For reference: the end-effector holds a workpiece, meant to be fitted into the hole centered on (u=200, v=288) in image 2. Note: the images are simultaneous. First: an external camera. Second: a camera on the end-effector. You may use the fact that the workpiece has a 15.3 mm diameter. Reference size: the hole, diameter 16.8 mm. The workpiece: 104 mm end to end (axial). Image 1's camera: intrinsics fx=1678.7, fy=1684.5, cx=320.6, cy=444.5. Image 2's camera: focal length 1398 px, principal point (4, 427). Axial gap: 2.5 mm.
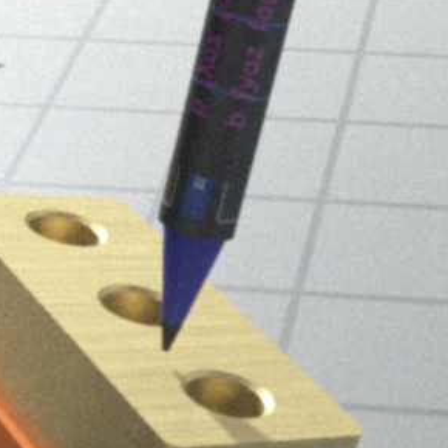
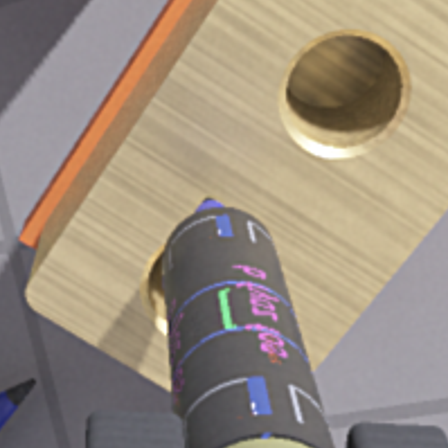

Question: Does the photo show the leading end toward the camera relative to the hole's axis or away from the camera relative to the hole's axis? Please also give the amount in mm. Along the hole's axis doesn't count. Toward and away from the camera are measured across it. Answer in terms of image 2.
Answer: Toward, 15 mm
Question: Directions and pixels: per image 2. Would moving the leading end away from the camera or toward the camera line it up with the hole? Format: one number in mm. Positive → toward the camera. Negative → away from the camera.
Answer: -15
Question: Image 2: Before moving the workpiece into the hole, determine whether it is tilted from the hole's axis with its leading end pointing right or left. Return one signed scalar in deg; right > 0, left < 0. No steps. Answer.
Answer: -2.7
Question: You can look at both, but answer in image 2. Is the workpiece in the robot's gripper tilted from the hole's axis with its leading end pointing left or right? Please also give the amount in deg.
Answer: Left, 2.7°
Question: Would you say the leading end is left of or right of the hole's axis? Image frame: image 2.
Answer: Right
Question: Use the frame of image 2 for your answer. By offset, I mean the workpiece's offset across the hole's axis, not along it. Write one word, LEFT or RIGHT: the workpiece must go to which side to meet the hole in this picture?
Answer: LEFT
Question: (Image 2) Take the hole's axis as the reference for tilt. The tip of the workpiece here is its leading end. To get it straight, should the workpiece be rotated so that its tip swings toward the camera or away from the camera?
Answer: Toward the camera
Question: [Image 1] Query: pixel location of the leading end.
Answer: (165, 350)
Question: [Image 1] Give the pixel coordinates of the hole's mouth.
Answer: (227, 393)
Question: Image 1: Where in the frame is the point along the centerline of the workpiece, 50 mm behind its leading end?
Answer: (224, 110)
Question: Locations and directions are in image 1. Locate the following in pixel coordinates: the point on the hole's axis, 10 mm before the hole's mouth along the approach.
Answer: (240, 349)
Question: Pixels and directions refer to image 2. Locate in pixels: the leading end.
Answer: (208, 201)
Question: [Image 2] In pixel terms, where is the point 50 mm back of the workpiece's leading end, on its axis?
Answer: (231, 327)
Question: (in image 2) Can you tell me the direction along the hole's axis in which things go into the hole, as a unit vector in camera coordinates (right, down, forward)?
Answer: [0.12, -0.48, 0.87]
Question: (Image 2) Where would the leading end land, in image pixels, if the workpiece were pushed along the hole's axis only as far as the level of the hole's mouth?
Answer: (208, 196)
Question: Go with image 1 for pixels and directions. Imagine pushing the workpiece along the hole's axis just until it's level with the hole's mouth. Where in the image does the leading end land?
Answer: (162, 361)
